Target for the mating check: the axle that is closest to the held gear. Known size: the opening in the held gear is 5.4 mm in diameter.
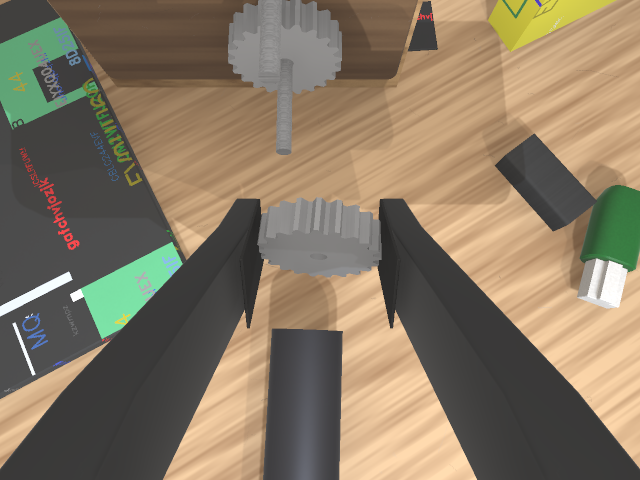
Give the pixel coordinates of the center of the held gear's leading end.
(321, 227)
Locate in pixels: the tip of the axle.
(283, 151)
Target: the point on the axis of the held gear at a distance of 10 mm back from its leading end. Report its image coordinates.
(318, 256)
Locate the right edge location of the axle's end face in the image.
(291, 152)
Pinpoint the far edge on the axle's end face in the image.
(284, 155)
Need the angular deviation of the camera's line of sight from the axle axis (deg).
66 degrees
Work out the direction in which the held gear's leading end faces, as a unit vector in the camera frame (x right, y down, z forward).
[0.08, -0.91, 0.40]
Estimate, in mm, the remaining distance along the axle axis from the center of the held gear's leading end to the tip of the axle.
24.5 mm
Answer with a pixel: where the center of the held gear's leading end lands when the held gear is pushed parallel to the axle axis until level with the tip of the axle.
(321, 155)
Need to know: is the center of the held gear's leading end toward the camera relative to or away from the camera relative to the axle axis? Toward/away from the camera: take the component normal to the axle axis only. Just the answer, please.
Away
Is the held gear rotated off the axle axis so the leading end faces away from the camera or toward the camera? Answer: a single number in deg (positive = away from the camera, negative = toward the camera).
11
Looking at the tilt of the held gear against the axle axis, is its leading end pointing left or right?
Right
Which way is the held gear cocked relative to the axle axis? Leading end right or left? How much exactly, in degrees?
Right, 5 degrees
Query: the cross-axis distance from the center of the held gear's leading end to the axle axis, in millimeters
12.5 mm
